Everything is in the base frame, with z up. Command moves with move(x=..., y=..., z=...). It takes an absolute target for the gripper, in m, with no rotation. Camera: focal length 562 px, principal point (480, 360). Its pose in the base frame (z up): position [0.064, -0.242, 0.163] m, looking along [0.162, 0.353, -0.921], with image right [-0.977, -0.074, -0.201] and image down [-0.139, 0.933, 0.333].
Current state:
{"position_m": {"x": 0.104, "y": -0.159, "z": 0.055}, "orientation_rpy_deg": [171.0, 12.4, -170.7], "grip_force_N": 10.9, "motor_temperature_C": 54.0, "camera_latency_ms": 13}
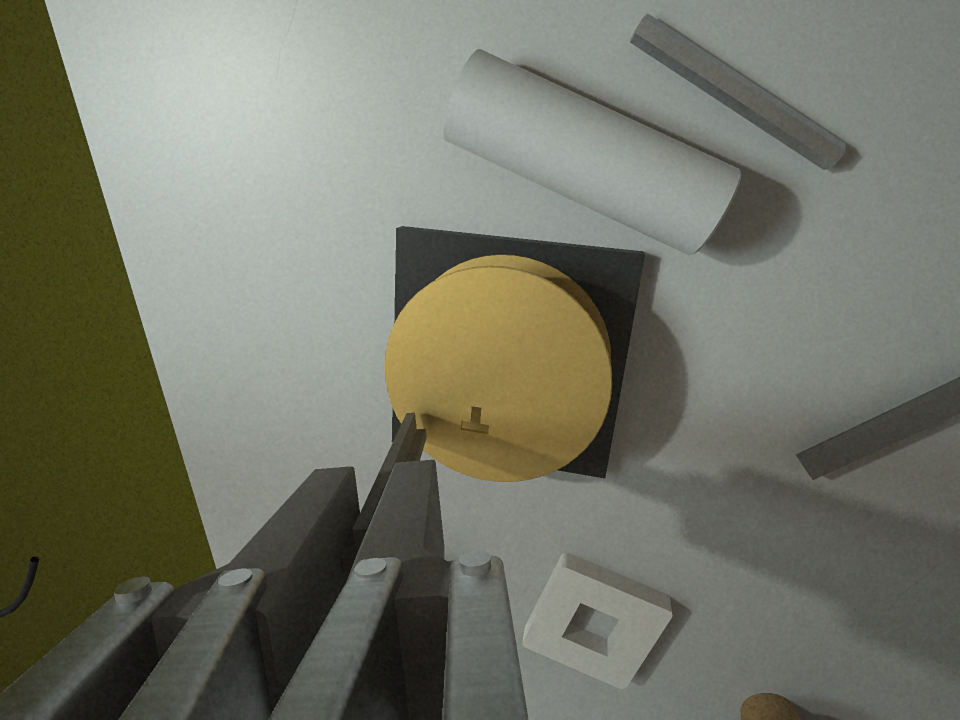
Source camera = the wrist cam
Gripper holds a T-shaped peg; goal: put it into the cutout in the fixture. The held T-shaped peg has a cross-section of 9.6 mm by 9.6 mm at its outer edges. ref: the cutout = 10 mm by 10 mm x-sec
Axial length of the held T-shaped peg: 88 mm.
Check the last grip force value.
10.9 N
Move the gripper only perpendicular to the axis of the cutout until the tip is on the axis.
move(x=0.082, y=-0.163, z=0.055)
